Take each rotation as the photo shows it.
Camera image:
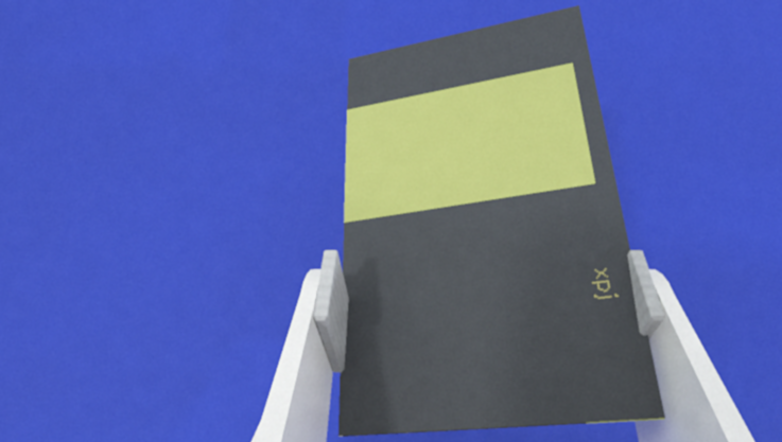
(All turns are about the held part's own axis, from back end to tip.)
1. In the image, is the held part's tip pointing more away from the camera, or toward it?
Away
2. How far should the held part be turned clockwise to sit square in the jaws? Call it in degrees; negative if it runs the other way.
+15
